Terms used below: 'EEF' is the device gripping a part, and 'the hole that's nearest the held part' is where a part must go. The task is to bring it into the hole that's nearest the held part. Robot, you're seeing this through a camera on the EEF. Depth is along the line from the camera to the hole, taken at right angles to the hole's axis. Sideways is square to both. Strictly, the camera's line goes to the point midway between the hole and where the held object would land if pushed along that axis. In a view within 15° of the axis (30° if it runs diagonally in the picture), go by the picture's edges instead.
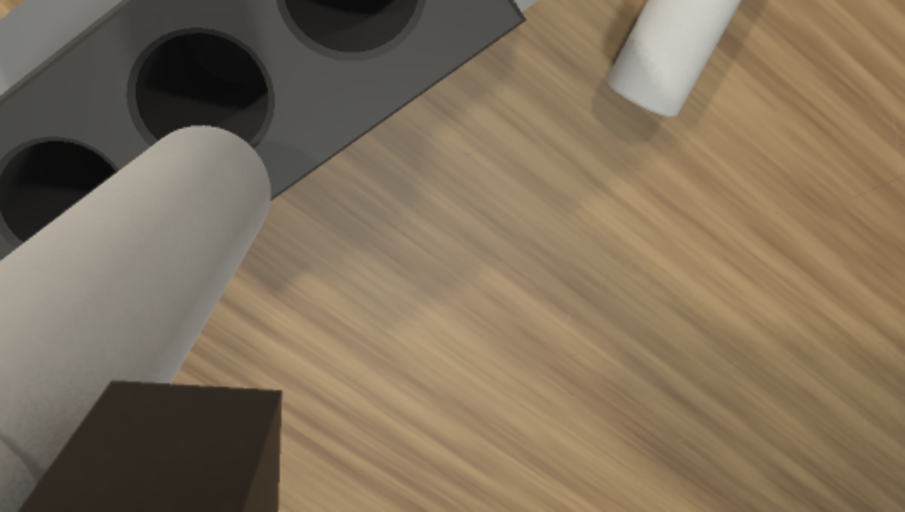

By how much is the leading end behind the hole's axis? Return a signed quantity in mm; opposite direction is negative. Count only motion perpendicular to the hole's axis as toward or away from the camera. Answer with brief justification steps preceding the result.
Leading end at [205, 190], hole at [200, 99]
Gap along the axis ≈ 15.5 mm
Pushed straight in, it lands at [218, 157]
Its miss has a component of 45.5 px away from the viewer
Scale that way ≈ 4.86 px/mm
Offset = 45.5 / 4.86 = 9.4 mm
Final answer: 9.4
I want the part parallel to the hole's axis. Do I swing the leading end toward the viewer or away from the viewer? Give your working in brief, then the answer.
Leading end at [205, 190]
50 mm back along its center line: [115, 292]
If it were straight, that would be at [138, 346]
The difference has a component of 37.9 px toward the viewer
At about 6.81 px/mm, that's 37.9 / 6.81 = 5.6 mm
Its rear end leans asin(5.6 / 50) = 6° that way, so its leading end points away from the viewer
Final answer: toward
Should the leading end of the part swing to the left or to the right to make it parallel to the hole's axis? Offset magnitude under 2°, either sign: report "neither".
left
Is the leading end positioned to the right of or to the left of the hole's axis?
right
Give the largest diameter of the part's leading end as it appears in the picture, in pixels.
121 px
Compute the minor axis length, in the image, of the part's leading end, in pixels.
114 px
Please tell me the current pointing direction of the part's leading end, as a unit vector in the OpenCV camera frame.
[0.02, -0.17, 0.99]
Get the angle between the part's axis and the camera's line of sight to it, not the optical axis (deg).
20°
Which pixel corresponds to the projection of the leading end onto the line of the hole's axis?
[185, 127]
